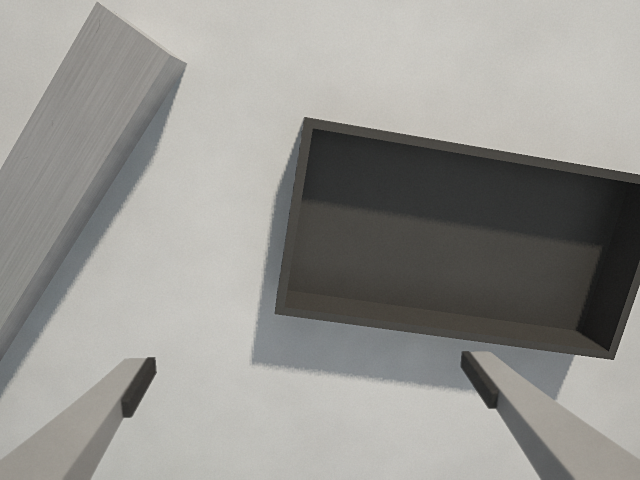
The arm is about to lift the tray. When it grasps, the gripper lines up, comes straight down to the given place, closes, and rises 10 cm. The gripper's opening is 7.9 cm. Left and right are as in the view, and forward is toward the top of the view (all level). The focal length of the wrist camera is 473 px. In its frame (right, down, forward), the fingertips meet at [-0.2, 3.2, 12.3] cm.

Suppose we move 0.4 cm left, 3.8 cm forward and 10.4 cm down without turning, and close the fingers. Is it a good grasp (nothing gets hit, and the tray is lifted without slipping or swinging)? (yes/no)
yes

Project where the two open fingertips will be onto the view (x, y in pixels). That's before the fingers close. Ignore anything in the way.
[206, 171] and [381, 171]

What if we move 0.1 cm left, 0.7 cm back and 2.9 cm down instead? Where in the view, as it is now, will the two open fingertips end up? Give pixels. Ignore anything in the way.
[181, 338] and [425, 334]

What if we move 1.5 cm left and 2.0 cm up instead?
[58, 410] and [423, 402]

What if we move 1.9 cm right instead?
[229, 362] and [529, 356]

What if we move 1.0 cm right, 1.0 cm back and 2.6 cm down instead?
[214, 353] and [461, 348]

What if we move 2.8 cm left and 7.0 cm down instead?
[136, 278] and [334, 275]

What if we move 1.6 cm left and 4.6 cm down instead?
[149, 299] and [374, 296]
